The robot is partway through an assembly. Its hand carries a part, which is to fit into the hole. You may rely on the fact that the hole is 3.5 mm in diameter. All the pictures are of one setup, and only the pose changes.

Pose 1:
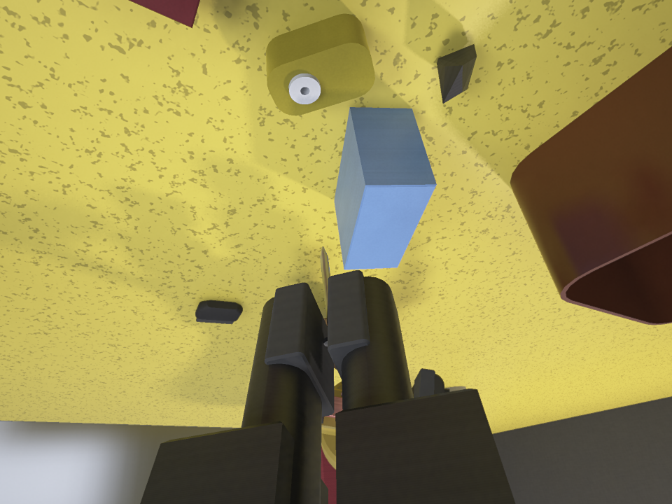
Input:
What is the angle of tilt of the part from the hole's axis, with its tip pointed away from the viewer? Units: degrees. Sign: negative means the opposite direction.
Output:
0

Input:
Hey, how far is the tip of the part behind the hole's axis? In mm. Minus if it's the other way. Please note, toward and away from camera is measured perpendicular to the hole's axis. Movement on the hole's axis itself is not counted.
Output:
0

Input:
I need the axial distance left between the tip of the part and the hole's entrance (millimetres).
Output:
70

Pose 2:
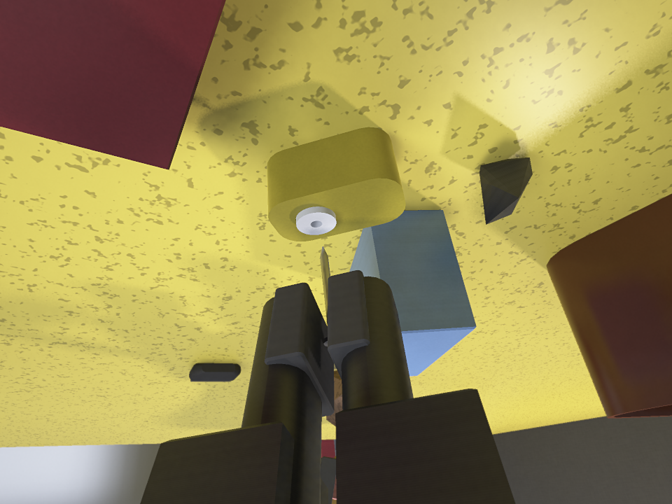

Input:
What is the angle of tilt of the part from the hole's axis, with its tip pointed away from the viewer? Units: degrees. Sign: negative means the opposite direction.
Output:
2

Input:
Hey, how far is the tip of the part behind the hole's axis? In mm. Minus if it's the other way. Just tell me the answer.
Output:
-1

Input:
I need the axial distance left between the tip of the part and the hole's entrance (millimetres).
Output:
8

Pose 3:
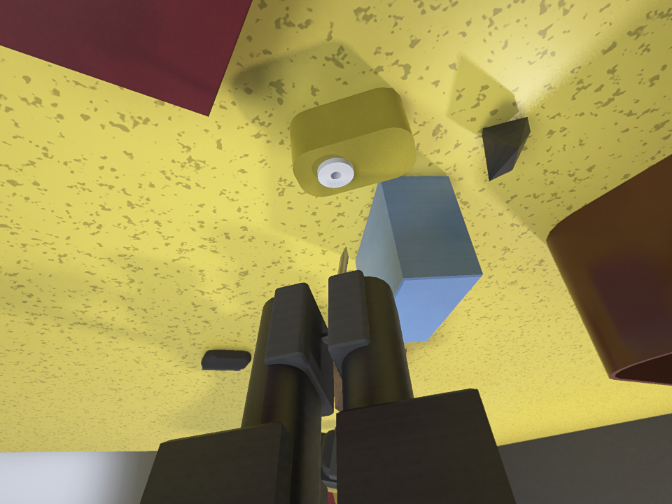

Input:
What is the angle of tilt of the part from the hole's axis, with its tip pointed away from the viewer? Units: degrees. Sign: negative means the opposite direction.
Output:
4

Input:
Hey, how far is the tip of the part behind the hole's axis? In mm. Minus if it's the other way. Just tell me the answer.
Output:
-1

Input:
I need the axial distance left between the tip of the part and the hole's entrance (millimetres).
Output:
29

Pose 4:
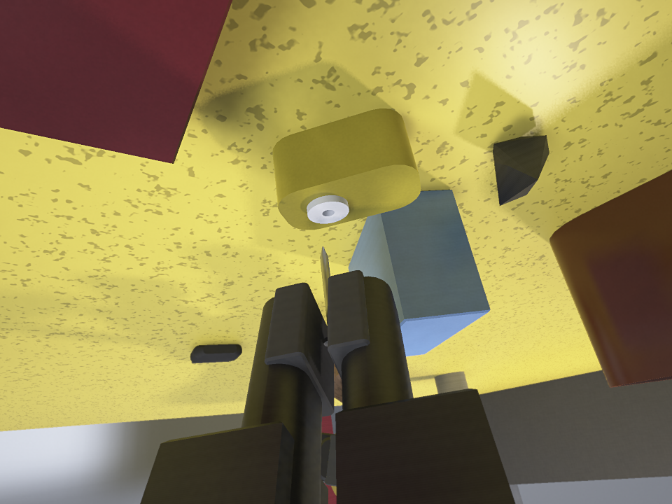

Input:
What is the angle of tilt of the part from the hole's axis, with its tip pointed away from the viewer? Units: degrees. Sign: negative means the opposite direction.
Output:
7

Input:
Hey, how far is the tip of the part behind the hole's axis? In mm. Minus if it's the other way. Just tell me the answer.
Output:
4

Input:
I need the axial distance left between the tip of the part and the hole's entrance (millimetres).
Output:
8

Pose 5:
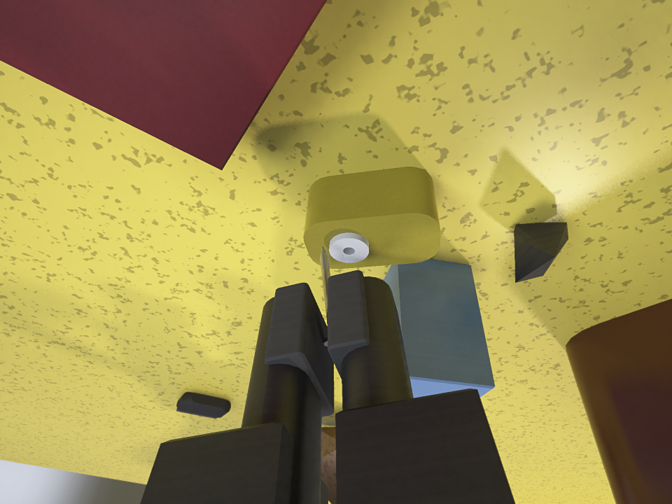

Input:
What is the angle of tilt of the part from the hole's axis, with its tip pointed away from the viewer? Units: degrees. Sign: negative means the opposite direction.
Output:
-6

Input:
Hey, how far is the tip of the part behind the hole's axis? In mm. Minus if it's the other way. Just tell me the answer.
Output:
-5

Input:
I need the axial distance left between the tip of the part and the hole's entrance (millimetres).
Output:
3

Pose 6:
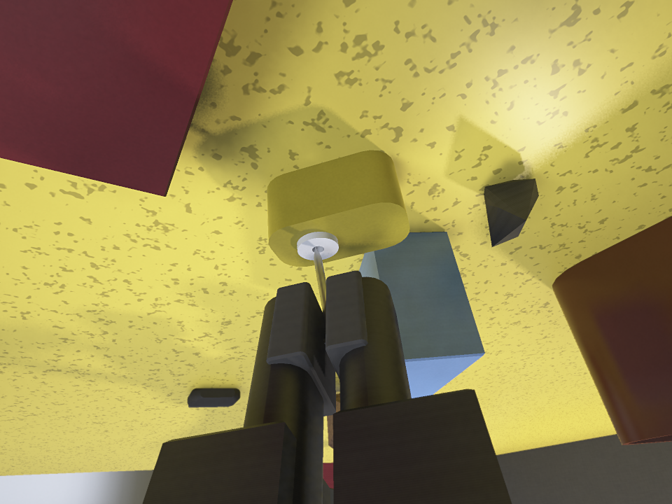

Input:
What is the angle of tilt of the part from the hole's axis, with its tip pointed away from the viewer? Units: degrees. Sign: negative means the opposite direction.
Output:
-1

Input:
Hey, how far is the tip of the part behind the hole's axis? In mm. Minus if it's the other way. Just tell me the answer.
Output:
-1

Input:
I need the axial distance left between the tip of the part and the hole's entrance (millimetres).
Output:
0

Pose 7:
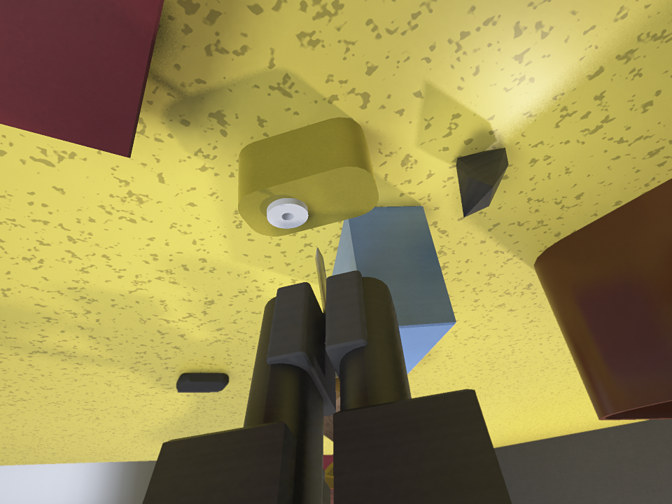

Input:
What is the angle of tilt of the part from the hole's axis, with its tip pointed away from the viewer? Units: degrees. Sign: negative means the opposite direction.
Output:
1

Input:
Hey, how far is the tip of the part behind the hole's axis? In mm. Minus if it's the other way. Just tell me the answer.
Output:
3

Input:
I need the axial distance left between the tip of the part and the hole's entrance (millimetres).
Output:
10

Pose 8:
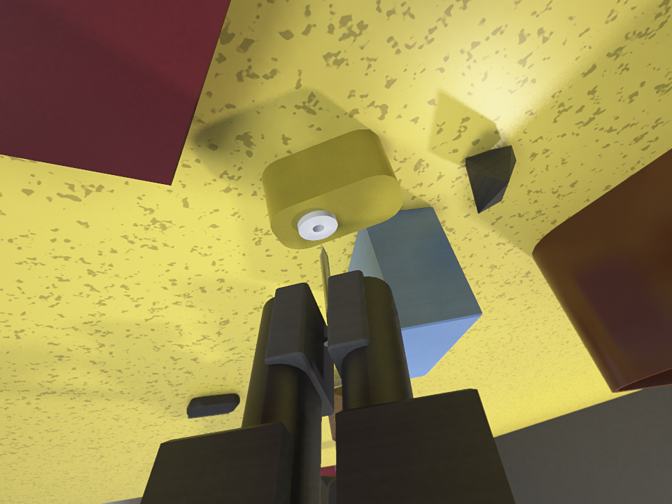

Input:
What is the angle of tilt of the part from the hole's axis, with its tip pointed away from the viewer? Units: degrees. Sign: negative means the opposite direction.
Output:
0

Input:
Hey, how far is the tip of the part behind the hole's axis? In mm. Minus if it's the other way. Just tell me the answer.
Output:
-2

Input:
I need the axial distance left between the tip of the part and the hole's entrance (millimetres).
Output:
8
